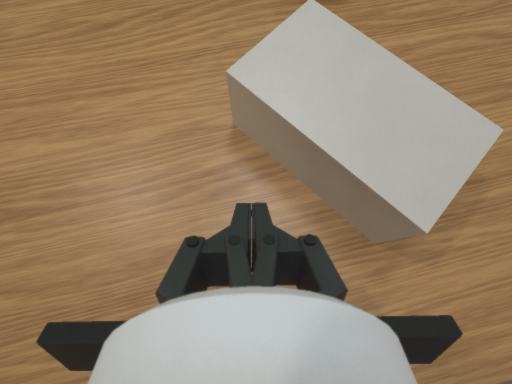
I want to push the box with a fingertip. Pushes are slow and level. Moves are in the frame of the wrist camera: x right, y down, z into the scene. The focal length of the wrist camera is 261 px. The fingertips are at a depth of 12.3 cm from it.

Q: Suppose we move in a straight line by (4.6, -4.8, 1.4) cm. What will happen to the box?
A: It slides along with almost no turn.
